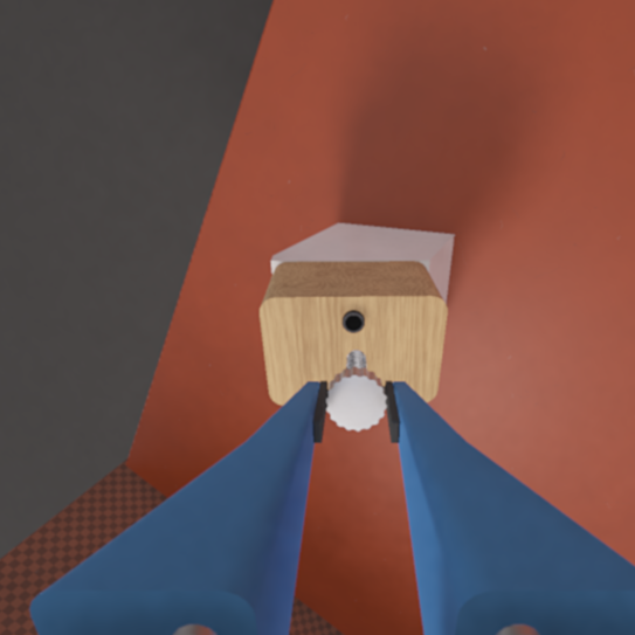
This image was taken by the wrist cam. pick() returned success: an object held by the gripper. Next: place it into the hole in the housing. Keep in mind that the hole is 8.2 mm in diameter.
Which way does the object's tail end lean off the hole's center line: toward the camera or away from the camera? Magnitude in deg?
Toward, 10°

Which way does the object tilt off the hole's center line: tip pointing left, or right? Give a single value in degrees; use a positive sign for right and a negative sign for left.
1

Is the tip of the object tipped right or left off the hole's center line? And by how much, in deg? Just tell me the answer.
Right, 1°
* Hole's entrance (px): (353, 323)
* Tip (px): (356, 358)
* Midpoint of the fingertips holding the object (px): (356, 389)
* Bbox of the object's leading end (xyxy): [346, 349, 365, 367]
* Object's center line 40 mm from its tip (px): (356, 399)
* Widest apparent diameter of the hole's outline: 18 px
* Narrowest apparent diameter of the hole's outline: 16 px
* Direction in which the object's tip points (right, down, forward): [0.00, -0.41, 0.91]
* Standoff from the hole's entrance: 34.8 mm
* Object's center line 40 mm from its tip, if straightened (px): (360, 416)
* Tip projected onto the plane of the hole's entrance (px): (353, 323)
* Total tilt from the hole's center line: 10°
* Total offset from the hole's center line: 0.0 mm
